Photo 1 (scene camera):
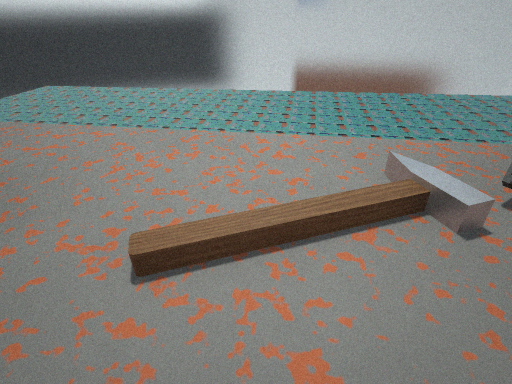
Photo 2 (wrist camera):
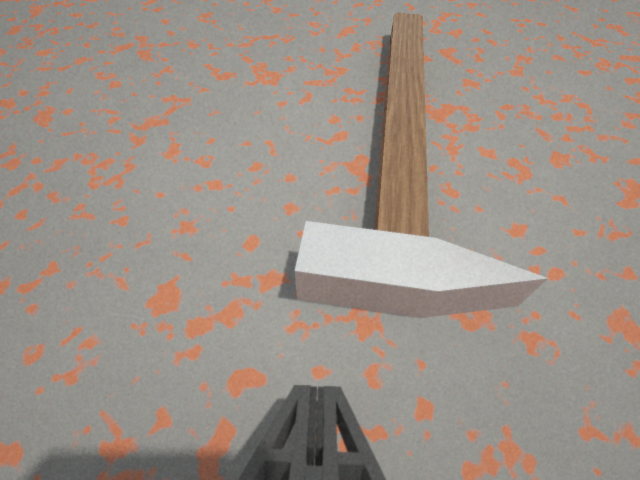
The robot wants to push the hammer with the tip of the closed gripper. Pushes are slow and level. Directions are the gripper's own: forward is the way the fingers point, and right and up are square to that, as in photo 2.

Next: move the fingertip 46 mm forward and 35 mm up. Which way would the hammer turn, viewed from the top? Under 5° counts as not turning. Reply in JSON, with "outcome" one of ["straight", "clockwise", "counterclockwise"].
{"outcome": "clockwise"}

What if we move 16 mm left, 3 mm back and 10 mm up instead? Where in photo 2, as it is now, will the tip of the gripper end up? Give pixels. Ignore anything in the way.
(256, 368)

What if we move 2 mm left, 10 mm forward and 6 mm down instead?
(311, 386)

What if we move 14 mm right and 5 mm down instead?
(366, 411)

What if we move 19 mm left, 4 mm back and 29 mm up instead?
(245, 304)

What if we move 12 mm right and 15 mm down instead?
(354, 439)
